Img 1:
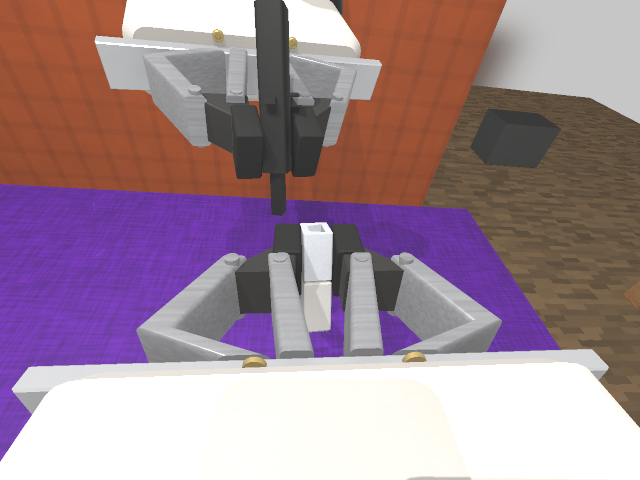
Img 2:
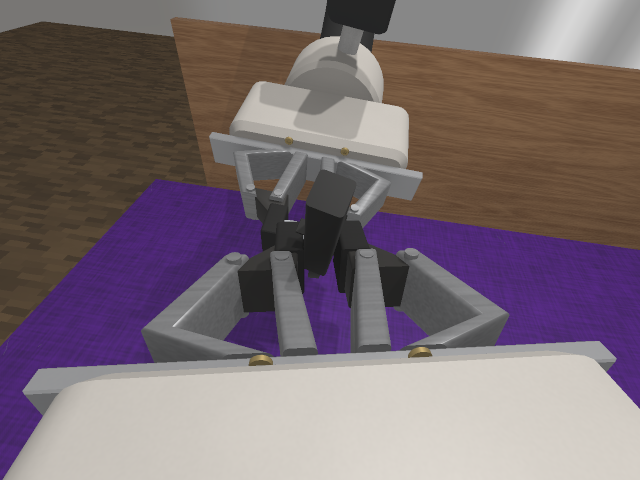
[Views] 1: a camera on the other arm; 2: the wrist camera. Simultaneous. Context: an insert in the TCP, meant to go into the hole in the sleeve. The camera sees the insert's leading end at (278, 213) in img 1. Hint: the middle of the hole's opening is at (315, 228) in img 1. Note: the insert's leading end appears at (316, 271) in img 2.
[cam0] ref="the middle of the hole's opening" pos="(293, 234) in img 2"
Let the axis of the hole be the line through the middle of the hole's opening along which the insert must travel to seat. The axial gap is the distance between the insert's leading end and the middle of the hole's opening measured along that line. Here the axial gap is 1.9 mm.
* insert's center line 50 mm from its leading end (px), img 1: (274, 84)
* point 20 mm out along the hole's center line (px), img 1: (316, 175)
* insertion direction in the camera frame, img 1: [-0.01, 0.94, 0.33]
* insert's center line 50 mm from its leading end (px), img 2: (324, 230)
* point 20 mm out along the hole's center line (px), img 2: (292, 218)
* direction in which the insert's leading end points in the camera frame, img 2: [-0.06, 0.35, 0.93]
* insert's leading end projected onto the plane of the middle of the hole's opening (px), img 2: (315, 272)
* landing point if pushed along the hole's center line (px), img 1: (278, 217)

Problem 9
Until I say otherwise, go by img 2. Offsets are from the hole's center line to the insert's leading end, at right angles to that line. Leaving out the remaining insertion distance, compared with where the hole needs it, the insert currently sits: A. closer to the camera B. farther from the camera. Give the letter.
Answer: A

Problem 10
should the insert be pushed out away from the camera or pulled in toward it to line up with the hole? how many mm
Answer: pushed out away from the camera, 18.4 mm

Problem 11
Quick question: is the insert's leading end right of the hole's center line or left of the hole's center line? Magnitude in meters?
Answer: right, 0.0120 m

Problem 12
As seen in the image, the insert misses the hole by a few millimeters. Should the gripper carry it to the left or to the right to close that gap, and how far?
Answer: To the left, 12.0 mm

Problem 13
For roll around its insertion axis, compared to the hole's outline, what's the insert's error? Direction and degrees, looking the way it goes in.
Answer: Clockwise 14°

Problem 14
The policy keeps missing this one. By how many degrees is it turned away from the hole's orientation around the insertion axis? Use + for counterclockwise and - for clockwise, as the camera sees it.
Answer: -14°

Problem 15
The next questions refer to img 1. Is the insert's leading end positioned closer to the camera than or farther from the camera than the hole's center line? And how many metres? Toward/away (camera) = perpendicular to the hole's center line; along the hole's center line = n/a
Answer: farther, 0.0161 m

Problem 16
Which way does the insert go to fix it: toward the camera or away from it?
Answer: Toward the camera, 16.1 mm.
